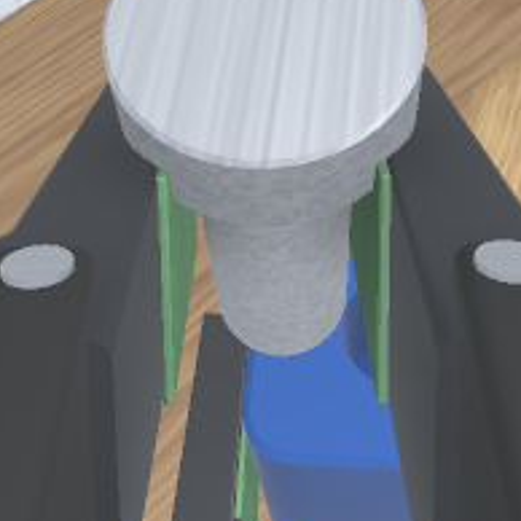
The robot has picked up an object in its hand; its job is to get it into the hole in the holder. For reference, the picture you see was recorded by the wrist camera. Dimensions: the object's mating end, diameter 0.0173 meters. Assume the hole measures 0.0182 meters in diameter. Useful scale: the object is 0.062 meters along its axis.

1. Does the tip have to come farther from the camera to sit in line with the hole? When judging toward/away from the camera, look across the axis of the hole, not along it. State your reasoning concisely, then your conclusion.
Tip at (282, 295), hole at (399, 329)
Gap along the axis ≈ 24.6 mm
Pushed straight in, it lands at (295, 368)
Its miss has a component of 33.8 px closer to the camera
Scale that way ≈ 6.37 px/mm
Offset = 33.8 / 6.37 = 5.3 mm
=> Yes
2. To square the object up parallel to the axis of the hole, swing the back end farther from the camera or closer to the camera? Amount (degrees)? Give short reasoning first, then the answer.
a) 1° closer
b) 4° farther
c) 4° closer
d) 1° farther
If it were straight, the object would be seen about 26° from end-on
It's seen about 22° from end-on
Its back end leans 26 - 22 = 4° closer to the camera, so its tip points farther from the camera
=> b
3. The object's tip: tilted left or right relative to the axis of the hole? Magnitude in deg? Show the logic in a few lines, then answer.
Tip at (282, 295)
50 mm back along its center line: (268, 93)
If it were straight, that would be at (243, 67)
The difference has a component of 24.9 px right
At about 10.07 px/mm, that's 24.9 / 10.07 = 2.5 mm
Its back end leans asin(2.5 / 50) = 3° that way, so its tip points left
=> Left, 3°
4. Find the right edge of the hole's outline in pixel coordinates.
(457, 325)
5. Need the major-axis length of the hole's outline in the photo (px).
118 px
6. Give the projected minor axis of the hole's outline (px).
110 px
